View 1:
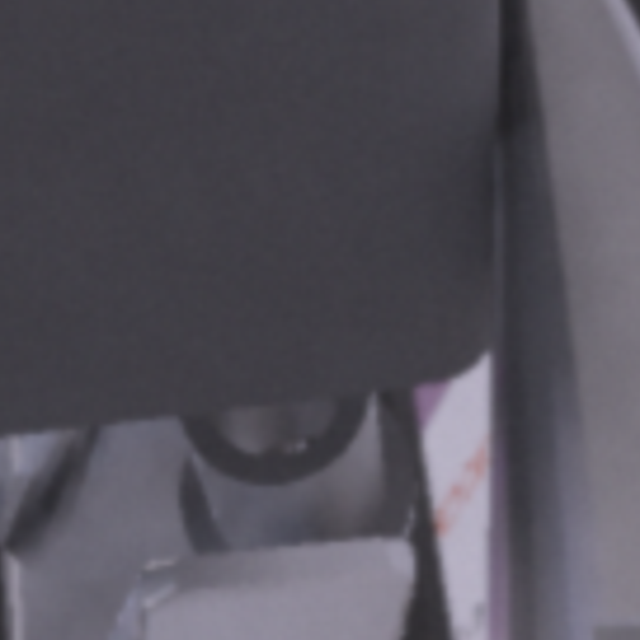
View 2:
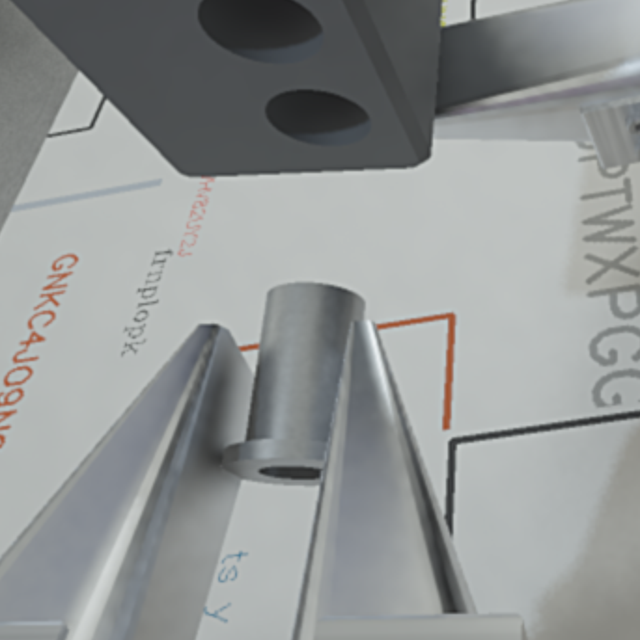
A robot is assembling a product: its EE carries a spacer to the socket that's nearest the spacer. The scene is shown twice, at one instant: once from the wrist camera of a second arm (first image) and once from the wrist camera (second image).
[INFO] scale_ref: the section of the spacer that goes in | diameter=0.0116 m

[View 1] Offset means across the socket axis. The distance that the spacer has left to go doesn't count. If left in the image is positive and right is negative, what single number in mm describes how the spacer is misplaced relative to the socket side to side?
-2 mm

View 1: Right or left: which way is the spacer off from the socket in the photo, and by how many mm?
Right, 2 mm

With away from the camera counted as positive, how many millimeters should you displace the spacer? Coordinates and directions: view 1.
2 mm

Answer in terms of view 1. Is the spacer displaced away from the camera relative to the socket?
No
